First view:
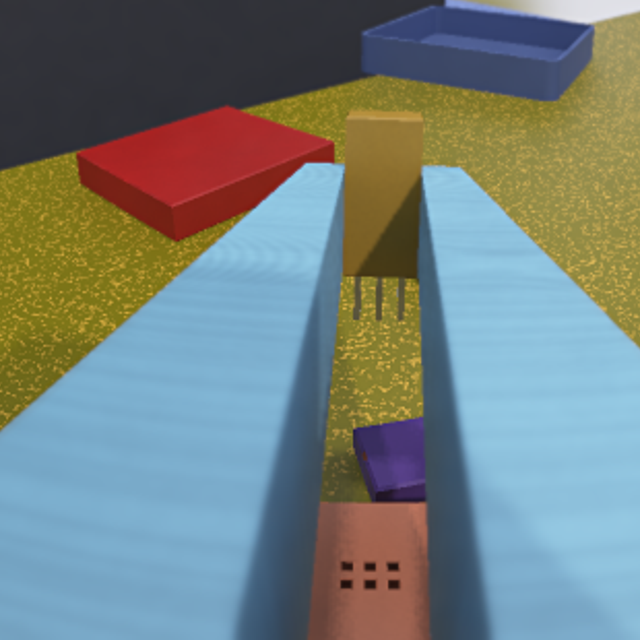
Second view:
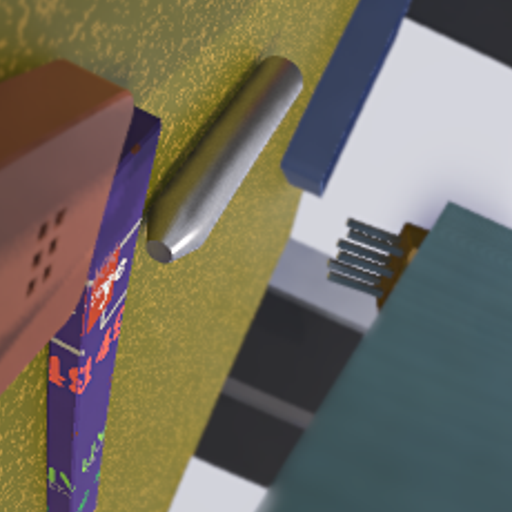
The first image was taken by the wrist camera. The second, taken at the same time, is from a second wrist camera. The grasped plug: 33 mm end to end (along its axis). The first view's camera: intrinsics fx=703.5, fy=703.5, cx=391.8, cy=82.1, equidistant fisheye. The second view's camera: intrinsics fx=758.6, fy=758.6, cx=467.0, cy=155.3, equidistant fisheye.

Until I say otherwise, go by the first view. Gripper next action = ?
Swing the grasped plug's back end 11° nearer to the camera, pivoting on its tip. Shift the grasped plug 1 mm to the left and 32 mm nearer to the camera. Then slide it straight in.
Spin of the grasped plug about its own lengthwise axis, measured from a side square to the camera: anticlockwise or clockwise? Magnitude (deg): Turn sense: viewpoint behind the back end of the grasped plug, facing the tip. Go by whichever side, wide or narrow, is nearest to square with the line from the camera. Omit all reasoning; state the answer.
0°
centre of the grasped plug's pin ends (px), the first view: (378,314)
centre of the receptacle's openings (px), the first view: (370,574)
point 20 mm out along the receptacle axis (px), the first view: (371,495)
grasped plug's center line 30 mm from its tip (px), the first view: (384,134)
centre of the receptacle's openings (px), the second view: (45,252)
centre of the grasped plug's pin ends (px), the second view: (337,248)
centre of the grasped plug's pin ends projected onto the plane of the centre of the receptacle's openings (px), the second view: (158,163)
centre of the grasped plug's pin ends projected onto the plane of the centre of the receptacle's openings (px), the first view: (376,434)
